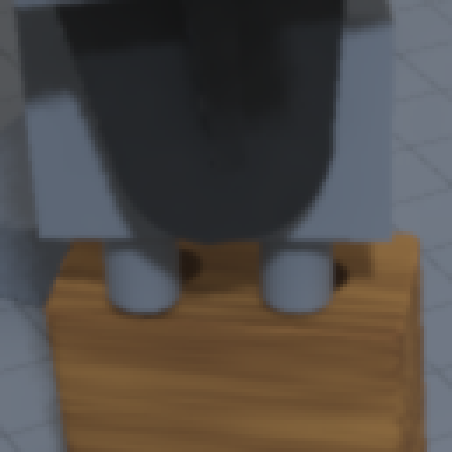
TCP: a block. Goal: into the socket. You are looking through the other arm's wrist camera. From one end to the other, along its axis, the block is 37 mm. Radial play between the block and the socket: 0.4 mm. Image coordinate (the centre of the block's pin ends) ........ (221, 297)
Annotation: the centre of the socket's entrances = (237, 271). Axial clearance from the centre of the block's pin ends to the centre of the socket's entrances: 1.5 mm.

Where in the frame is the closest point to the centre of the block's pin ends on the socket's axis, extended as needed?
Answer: (236, 259)
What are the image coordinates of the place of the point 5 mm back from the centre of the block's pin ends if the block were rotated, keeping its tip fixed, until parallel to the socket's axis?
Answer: (217, 256)
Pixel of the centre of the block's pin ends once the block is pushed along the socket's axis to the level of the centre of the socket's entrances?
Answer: (222, 309)
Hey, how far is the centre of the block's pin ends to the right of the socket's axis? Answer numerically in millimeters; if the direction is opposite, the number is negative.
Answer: -2.1
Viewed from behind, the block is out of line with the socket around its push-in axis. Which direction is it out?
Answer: Counterclockwise
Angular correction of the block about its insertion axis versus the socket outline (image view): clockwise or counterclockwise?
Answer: clockwise
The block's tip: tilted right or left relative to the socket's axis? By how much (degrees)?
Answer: 2 deg left
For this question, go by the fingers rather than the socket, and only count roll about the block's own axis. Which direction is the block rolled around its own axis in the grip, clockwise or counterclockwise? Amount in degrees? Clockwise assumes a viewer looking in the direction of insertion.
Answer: 12 deg clockwise
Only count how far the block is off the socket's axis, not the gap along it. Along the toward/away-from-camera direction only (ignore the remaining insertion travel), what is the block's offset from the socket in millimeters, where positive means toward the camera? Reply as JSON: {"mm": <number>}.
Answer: {"mm": 7.7}
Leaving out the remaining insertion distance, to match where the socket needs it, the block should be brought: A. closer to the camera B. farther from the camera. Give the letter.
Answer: B
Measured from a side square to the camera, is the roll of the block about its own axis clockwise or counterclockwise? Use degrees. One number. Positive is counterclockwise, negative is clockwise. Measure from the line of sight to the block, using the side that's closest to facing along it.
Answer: 0
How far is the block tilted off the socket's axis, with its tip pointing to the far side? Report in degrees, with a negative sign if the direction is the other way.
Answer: +1
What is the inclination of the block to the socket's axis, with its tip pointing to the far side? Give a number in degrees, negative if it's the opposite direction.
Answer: +1
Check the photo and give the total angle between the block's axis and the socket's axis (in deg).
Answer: 3
